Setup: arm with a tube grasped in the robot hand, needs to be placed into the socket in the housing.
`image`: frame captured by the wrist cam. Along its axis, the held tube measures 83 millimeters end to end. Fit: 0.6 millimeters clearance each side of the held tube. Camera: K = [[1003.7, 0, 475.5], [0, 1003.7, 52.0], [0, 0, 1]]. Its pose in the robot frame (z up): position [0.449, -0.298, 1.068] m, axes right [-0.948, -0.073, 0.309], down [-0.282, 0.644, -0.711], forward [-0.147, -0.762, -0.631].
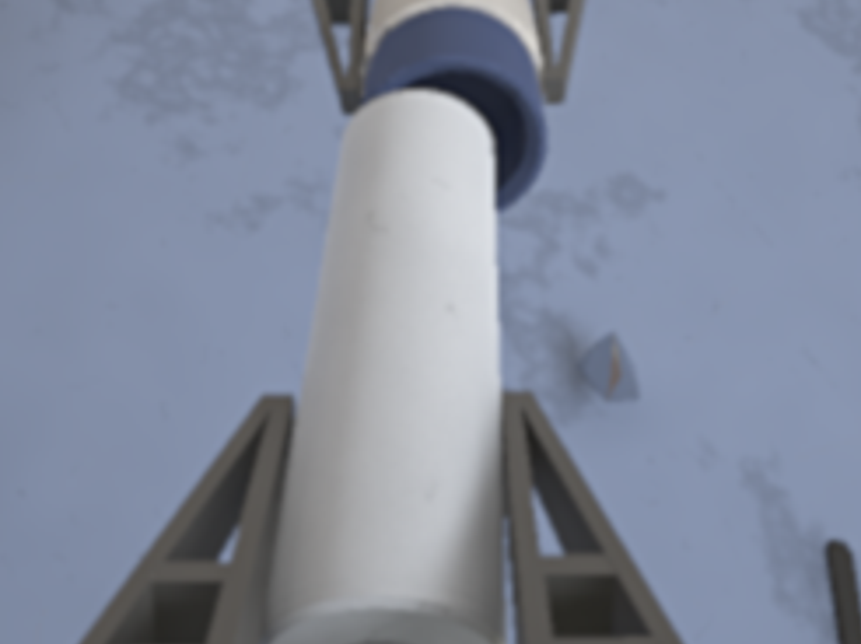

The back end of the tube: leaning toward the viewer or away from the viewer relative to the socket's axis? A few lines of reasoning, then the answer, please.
If it were straight, the tube would be seen about 29° from end-on
It's seen about 40° from end-on
Its back end leans 40 - 29 = 11° away from the viewer, so its tip points toward the viewer
So: away
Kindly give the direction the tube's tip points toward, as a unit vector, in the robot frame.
[0.04, -0.99, -0.13]
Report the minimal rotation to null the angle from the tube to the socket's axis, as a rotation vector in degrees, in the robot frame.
[10, 1, -2]
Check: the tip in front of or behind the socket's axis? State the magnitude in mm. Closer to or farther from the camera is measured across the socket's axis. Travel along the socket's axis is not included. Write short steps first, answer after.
Tip at (417, 151), socket at (452, 144)
Gap along the axis ≈ 5.4 mm
Pushed straight in, it lands at (417, 137)
Its miss has a component of 7.1 px toward the viewer
Scale that way ≈ 4.99 px/mm
Offset = 7.1 / 4.99 = 1.4 mm
So: in front, 1.4 mm
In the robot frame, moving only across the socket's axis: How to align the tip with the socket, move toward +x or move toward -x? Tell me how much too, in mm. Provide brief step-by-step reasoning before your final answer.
Move to the right ≈ 6.2 mm, along [-0.96, -0.09, 0.27]
Move away from the viewer ≈ 1.4 mm, along [-0.28, 0.30, -0.91]
x: 6.2 × -0.96 + 1.4 × -0.28 = -6.3 mm
So: -x, 6.3 mm
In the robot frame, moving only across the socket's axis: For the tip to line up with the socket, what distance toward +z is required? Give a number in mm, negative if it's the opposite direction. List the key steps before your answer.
Move to the right ≈ 6.2 mm, along [-0.96, -0.09, 0.27]
Move away from the viewer ≈ 1.4 mm, along [-0.28, 0.30, -0.91]
z: 6.2 × 0.27 + 1.4 × -0.91 = 0.4 mm
So: 0.4
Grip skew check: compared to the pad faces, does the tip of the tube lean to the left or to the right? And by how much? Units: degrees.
right, 1°
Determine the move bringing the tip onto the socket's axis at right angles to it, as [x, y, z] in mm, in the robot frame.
[-6.3, -0.1, 0.4]
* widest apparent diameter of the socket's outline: 152 px
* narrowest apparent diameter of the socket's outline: 133 px
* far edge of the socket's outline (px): (450, 210)
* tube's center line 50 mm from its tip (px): (400, 396)
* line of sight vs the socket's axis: 28°
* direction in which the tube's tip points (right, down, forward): [-0.01, -0.56, 0.83]
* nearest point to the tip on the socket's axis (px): (452, 159)
